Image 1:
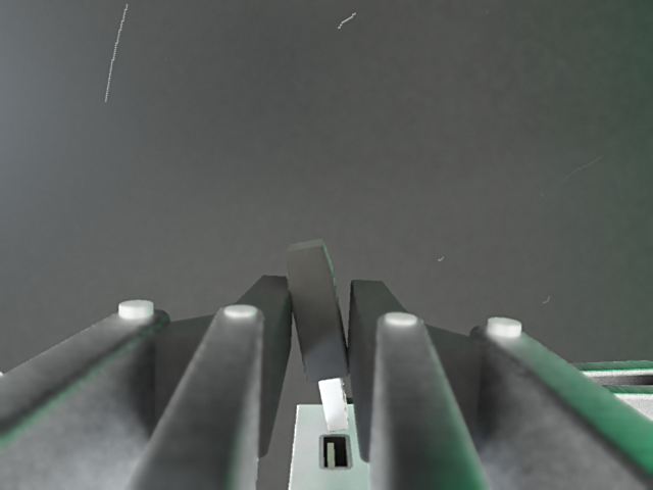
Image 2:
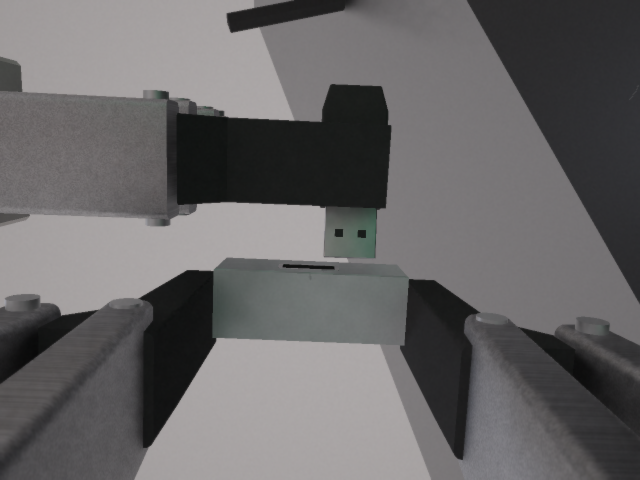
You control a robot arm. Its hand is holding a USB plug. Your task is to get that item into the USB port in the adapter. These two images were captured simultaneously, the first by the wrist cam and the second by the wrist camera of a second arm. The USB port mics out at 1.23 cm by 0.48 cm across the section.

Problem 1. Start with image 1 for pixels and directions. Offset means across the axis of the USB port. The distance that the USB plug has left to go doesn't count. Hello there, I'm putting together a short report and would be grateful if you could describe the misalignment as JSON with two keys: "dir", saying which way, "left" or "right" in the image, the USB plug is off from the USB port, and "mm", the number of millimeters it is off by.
{"dir": "right", "mm": 0.7}

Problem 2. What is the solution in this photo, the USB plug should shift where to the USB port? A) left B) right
A

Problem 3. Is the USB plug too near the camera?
No

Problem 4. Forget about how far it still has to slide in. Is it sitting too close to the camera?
No

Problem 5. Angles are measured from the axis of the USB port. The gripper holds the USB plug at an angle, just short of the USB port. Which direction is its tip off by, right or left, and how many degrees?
Right, 10 degrees

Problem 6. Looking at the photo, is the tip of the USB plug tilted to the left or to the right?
To the right.
